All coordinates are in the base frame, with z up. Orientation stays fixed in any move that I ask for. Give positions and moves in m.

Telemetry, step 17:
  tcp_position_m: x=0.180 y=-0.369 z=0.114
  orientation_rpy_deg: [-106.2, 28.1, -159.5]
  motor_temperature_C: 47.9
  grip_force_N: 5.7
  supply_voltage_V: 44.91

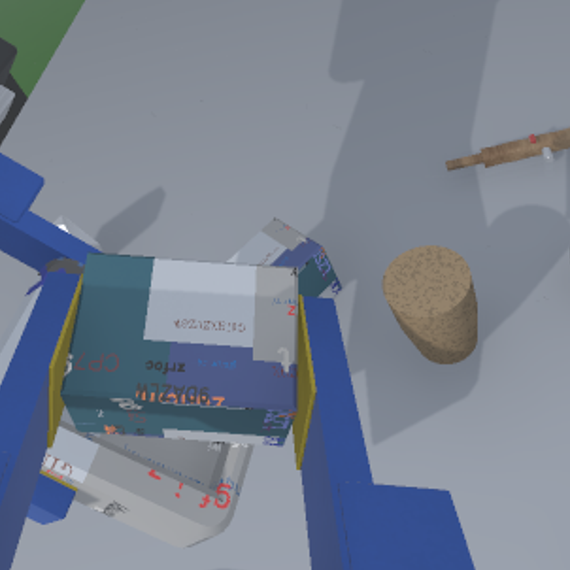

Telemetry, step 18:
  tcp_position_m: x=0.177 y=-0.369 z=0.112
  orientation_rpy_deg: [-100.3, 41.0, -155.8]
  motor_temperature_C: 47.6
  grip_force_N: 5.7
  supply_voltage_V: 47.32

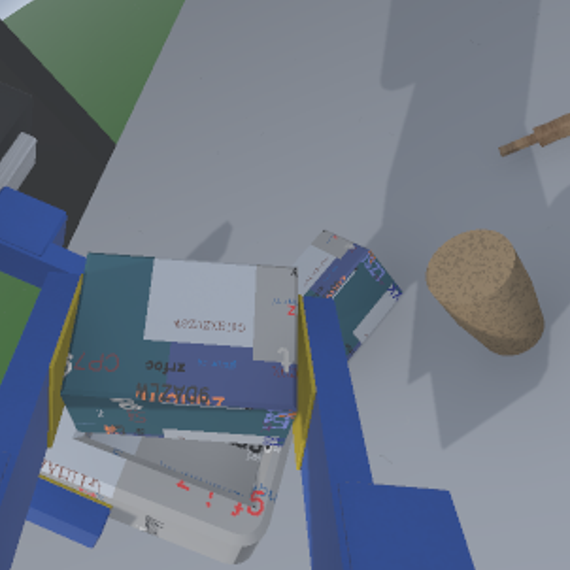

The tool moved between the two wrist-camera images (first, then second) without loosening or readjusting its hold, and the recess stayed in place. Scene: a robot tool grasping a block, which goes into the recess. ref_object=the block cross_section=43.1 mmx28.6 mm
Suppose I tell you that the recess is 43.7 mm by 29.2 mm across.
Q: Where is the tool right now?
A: x=0.177 y=-0.369 z=0.112
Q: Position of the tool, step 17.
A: x=0.180 y=-0.369 z=0.114
